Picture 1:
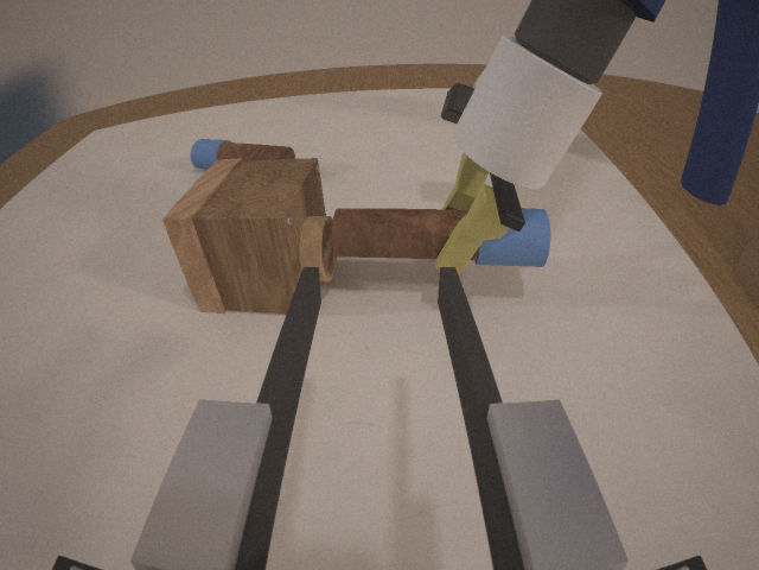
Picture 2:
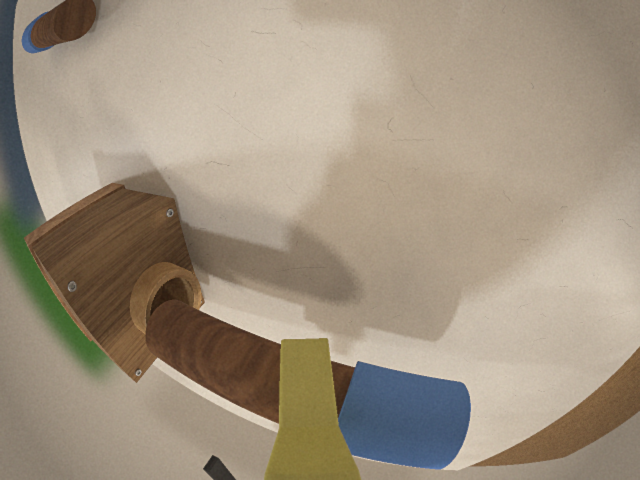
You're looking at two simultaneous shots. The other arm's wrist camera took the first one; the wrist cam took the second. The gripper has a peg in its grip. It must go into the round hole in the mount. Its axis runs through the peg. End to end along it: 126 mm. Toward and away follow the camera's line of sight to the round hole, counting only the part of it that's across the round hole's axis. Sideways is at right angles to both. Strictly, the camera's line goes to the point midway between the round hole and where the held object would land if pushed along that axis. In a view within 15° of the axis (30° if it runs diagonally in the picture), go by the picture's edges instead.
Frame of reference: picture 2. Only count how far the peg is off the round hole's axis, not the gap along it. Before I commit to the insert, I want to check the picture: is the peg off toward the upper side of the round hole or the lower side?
It's off toward the lower side in the picture.
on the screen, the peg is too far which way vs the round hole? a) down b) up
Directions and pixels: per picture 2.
a
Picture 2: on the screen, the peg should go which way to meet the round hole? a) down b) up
b
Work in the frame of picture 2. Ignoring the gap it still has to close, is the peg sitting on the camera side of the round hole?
Yes
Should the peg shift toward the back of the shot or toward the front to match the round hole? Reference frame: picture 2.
Toward the back
